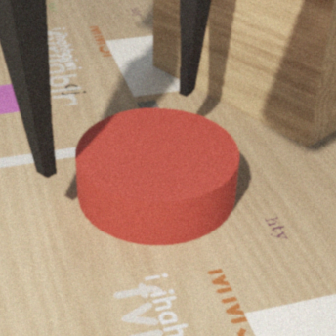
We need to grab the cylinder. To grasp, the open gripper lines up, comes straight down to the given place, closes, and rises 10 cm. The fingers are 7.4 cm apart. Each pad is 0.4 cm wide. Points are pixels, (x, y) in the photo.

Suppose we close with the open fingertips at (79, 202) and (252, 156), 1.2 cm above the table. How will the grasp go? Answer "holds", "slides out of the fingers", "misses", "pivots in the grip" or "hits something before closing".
holds
